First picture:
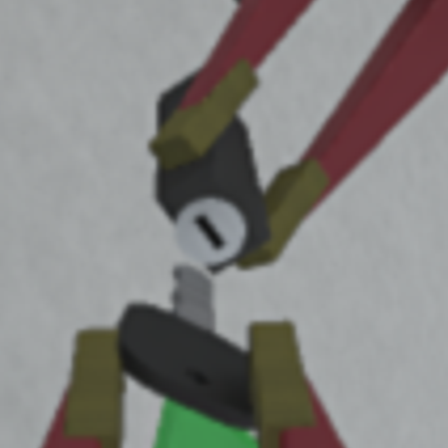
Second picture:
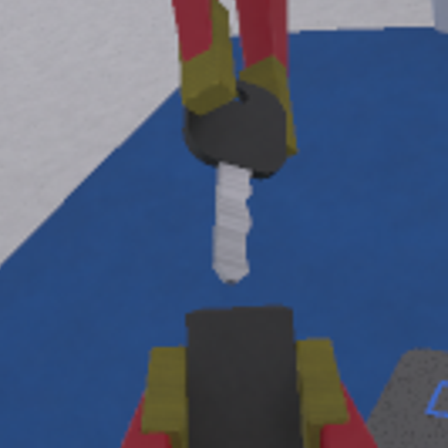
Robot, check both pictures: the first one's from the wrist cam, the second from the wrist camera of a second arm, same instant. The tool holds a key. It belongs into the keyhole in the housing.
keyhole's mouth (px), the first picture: (209, 231)
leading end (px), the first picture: (191, 271)
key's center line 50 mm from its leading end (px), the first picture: (192, 388)
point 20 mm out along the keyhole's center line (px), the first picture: (213, 274)
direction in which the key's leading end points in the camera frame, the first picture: [0.00, -0.37, 0.93]
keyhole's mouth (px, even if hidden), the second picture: (234, 323)
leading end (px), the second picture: (231, 282)
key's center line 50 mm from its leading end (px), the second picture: (237, 96)
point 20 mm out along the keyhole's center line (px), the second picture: (230, 238)
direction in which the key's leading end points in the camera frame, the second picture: [-0.03, 0.90, -0.42]
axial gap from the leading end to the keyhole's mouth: 12.1 mm
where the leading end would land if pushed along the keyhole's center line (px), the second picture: (233, 334)
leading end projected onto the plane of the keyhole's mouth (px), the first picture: (190, 246)
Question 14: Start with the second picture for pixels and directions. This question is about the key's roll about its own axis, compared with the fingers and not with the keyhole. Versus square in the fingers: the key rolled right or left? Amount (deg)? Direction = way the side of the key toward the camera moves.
left, 30 deg
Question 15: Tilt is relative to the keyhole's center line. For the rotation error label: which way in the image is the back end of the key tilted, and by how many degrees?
Right, 4°
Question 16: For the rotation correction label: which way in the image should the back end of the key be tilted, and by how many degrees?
Left, 4°
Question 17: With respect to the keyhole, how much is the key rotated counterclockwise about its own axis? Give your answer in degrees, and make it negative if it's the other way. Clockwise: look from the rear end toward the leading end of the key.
28
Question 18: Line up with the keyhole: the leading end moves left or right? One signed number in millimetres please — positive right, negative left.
0.3
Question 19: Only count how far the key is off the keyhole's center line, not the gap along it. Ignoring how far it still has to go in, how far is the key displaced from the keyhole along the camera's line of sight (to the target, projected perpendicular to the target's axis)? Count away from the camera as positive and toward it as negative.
+4.9 mm
